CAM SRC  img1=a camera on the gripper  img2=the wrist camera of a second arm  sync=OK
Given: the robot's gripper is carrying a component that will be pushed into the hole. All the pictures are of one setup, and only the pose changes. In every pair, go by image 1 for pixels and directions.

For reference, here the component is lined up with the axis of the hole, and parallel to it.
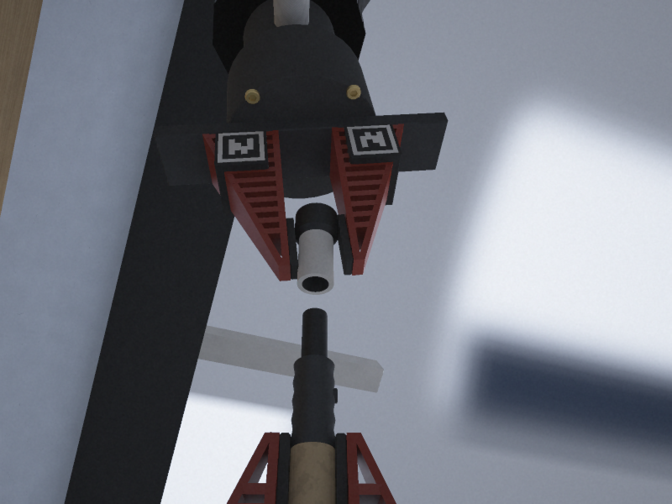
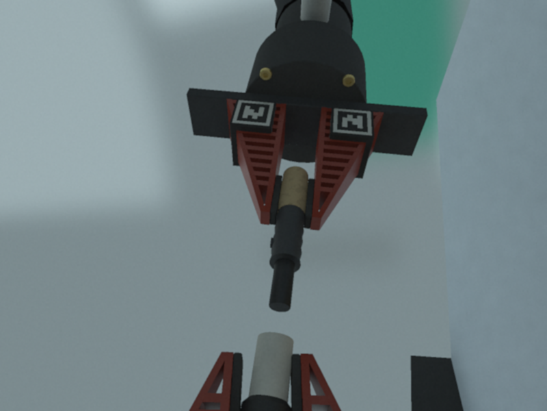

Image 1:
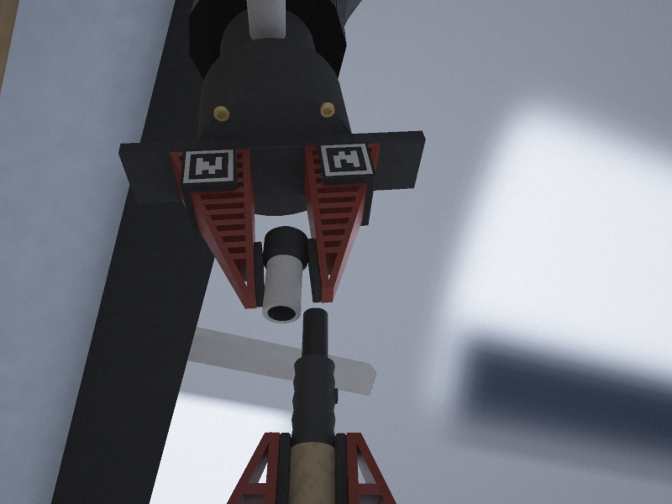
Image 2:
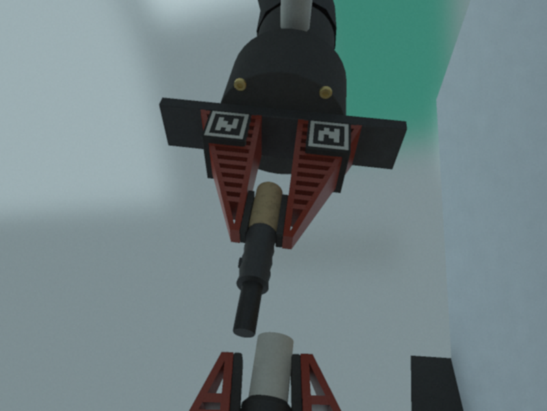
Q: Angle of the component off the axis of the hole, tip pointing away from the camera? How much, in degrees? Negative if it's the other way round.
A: 0

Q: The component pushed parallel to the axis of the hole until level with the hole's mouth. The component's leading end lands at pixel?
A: (315, 313)

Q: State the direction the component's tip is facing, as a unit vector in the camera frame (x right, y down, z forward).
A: [0.00, -0.77, 0.63]

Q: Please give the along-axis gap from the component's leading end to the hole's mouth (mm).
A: 0

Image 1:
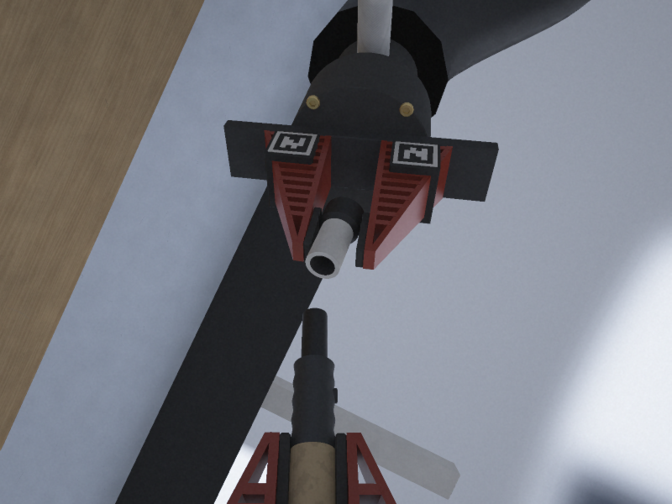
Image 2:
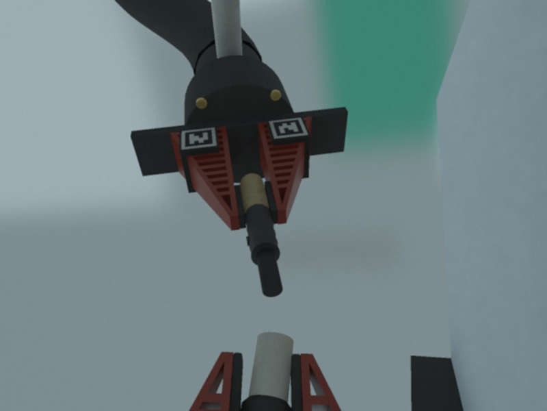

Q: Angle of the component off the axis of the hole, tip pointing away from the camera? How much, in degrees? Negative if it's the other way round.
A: -4

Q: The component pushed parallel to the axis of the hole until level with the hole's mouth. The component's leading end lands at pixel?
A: (331, 273)

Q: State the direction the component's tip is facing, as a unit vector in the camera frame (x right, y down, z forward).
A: [0.00, -0.77, 0.64]

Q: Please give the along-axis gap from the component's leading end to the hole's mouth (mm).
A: 17

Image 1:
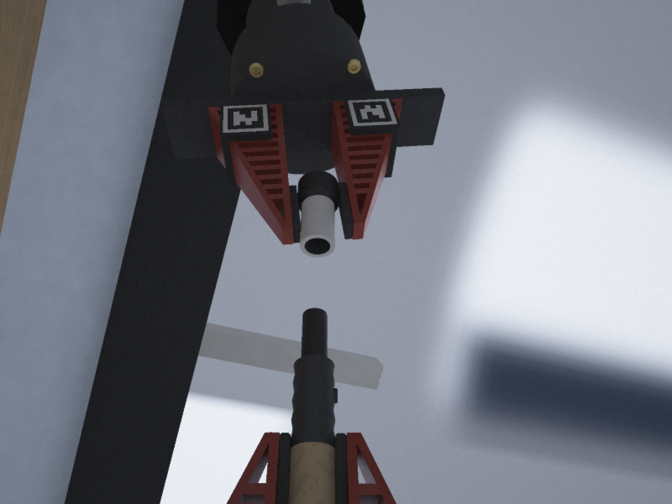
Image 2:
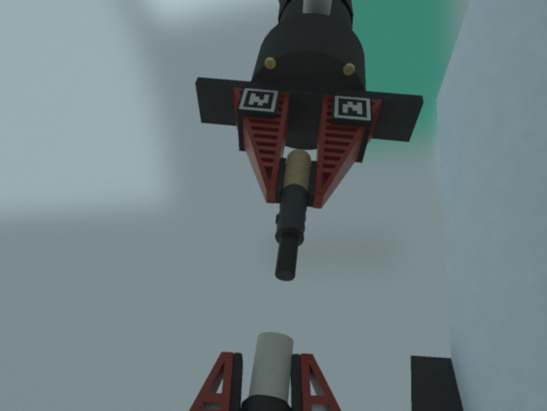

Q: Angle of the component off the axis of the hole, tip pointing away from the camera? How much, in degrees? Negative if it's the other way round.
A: 0

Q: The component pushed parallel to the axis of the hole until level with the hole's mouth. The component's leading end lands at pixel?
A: (315, 251)

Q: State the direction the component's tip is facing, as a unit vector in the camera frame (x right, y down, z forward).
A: [0.00, -0.77, 0.64]

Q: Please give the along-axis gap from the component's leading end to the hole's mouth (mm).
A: 22
